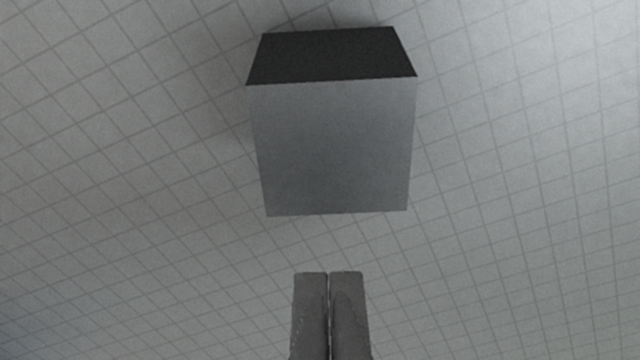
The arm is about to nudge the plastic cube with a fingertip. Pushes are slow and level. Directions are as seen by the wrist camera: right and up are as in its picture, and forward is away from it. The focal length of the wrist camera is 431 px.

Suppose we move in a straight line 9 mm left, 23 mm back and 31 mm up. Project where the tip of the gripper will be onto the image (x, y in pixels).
(294, 177)

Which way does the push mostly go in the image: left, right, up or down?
up

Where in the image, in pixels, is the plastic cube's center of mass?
(331, 118)

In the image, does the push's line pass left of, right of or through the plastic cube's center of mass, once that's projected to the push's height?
Left of it

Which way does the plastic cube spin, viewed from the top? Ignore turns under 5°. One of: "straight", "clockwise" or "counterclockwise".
clockwise

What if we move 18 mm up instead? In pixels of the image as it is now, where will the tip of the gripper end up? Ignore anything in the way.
(328, 225)
